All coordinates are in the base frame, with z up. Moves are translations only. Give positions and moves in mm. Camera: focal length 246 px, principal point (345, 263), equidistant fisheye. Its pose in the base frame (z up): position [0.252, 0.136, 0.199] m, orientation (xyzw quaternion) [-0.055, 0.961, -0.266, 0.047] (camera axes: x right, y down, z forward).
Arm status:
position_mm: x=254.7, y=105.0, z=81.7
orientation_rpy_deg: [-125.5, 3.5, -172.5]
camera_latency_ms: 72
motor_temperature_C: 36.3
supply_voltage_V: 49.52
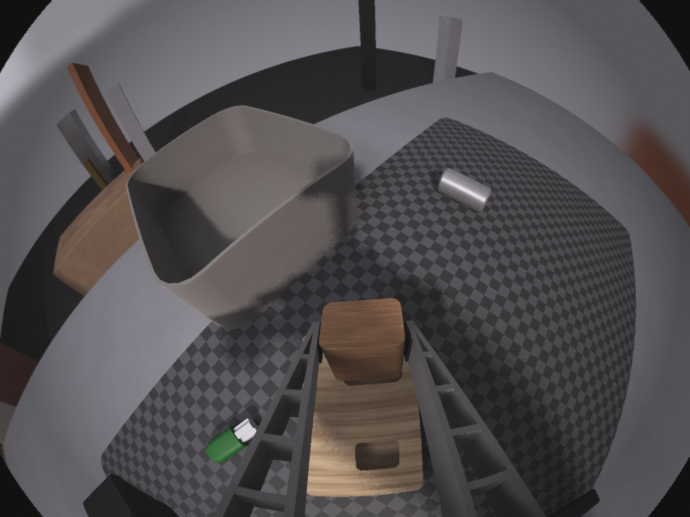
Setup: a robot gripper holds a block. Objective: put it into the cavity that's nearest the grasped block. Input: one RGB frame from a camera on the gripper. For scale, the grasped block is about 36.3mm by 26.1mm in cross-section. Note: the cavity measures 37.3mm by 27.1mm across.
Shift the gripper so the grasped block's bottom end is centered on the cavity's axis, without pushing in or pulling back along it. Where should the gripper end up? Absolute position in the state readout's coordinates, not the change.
x=251.8, y=104.4, z=81.7

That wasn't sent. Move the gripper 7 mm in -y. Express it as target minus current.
x=0.0, y=-7.0, z=0.0
